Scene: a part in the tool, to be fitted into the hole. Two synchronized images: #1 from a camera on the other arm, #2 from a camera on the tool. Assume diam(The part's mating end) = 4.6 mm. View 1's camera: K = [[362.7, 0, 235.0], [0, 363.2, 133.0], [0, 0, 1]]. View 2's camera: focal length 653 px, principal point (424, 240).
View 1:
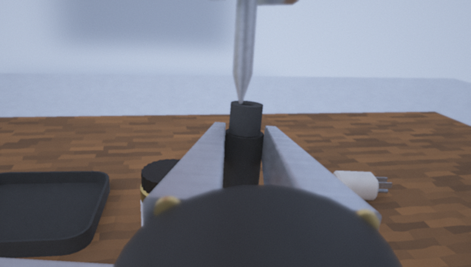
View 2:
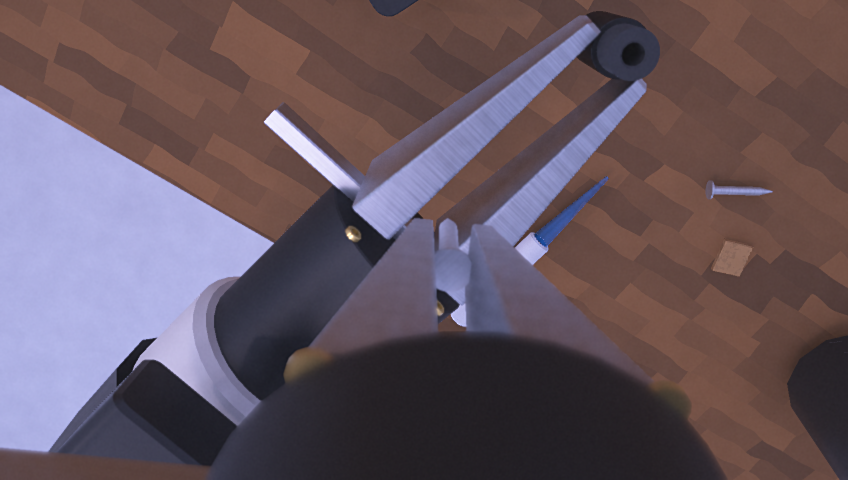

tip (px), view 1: (240, 103)
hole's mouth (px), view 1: (247, 103)
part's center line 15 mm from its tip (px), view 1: (244, 36)
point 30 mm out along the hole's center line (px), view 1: (253, 26)
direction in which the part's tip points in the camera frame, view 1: [-0.06, 0.96, 0.27]
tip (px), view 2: (447, 219)
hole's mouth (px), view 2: (633, 54)
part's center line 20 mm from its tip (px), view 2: (448, 248)
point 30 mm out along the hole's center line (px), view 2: (674, 72)
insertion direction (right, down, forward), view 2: [0.01, -0.39, 0.92]
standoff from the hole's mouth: 12.0 mm
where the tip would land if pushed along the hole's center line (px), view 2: (446, 203)
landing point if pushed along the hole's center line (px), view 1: (236, 152)

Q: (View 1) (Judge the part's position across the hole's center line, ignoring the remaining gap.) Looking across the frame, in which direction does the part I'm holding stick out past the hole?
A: To the left.

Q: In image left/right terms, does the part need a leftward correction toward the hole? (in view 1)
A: No

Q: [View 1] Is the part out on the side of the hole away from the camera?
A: No

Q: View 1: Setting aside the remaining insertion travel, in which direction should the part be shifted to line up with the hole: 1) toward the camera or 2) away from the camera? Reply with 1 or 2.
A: 2

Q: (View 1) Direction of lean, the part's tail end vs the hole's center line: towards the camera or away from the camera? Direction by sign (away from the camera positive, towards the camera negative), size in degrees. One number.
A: 0

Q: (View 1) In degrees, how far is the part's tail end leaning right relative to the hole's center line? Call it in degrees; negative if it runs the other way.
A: -1

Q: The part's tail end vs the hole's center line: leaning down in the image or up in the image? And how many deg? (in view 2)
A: 1° up
